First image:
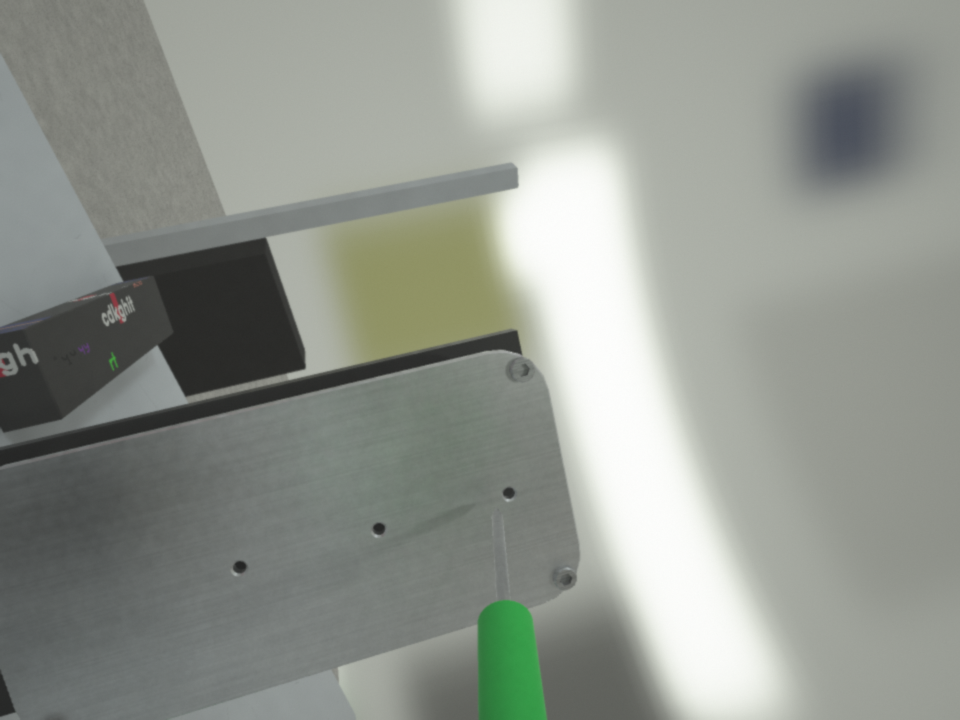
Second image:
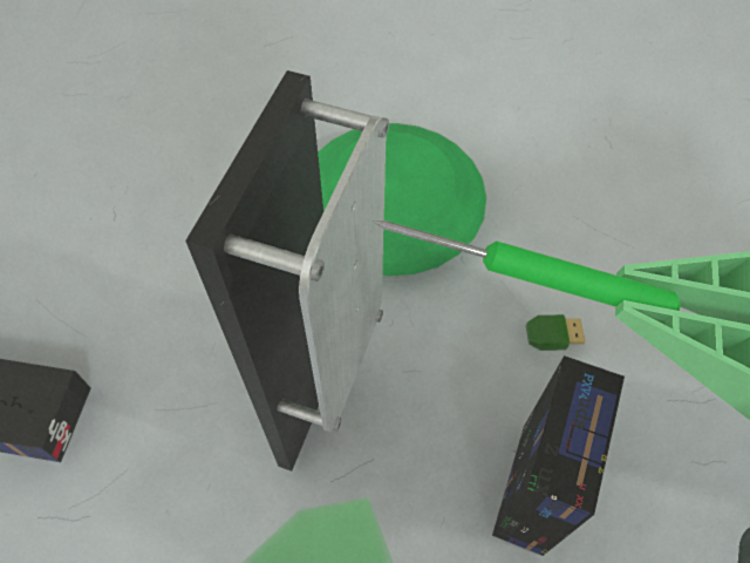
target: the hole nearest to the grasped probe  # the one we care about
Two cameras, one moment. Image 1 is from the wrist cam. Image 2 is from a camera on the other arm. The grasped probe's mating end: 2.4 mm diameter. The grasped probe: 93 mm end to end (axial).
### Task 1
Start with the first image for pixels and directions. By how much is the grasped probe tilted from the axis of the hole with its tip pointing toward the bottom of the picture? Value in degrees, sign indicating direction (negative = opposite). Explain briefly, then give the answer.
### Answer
Tip at (496, 508)
50 mm back along its center line: (510, 696)
If it were straight, that would be at (571, 637)
The difference has a component of 58.6 px toward the bottom of the picture
At about 6.89 px/mm, that's 58.6 / 6.89 = 8.5 mm
Its tail end leans asin(8.5 / 50) = 10° that way, so its tip points toward the top of the picture
Answer: -10
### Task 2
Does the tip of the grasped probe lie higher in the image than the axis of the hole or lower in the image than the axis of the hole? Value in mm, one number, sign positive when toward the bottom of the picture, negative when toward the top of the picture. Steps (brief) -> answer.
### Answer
Tip at (496, 508), hole at (509, 493)
Gap along the axis ≈ 5.7 mm
Pushed straight in, it lands at (491, 499)
Its miss has a component of 4.4 px toward the bottom of the picture
Scale that way ≈ 4.23 px/mm
Offset = 4.4 / 4.23 = 1.0 mm
Answer: 1.0
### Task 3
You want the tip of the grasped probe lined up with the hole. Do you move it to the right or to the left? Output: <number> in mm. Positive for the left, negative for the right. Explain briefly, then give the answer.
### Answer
Tip at (496, 508), hole at (509, 493)
Gap along the axis ≈ 5.7 mm
Pushed straight in, it lands at (491, 499)
Its miss has a component of 17.8 px to the left
Scale that way ≈ 4.27 px/mm
Offset = 17.8 / 4.27 = 4.2 mm
Answer: -4.2
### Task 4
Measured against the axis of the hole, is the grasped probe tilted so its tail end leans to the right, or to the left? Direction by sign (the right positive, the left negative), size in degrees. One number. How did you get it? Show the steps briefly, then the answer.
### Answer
Tip at (496, 508)
50 mm back along its center line: (510, 696)
If it were straight, that would be at (571, 637)
The difference has a component of 57.7 px to the left
At about 7.14 px/mm, that's 57.7 / 7.14 = 8.1 mm
Its tail end leans asin(8.1 / 50) = 9° that way, so its tip points to the right
Answer: -9
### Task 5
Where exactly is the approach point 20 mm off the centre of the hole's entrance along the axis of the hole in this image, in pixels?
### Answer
(532, 527)
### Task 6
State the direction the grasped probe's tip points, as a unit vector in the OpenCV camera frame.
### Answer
[-0.01, -0.27, 0.96]
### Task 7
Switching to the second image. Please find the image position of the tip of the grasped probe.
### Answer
(372, 221)
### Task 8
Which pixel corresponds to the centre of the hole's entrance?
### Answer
(353, 207)
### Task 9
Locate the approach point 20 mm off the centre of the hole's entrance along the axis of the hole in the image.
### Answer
(421, 226)
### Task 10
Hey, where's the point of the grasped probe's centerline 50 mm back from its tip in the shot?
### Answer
(538, 268)
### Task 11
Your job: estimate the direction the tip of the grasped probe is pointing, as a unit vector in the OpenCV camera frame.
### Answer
[-0.96, -0.27, -0.07]
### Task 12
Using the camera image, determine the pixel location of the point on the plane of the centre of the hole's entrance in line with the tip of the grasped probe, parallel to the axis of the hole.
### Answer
(353, 215)
